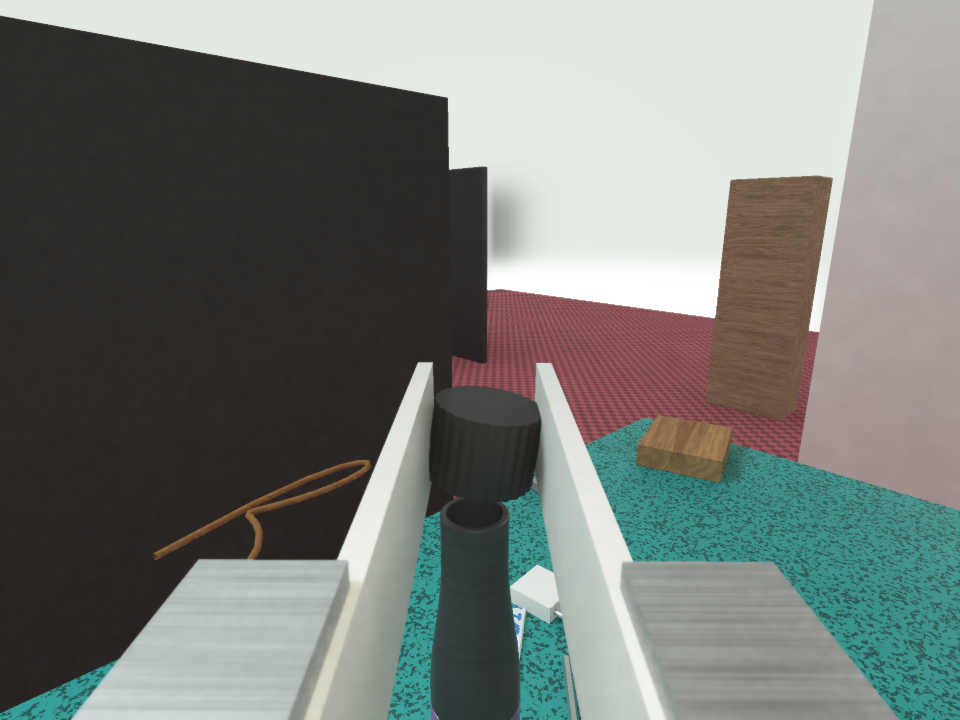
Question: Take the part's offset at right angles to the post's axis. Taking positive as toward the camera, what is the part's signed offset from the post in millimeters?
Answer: +1.0 mm
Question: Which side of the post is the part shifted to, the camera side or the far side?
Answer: The camera side, 1.0 mm.
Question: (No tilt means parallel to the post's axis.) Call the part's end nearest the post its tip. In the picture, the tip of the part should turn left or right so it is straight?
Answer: right
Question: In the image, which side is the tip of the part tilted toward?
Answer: Left
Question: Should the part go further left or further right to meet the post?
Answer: left
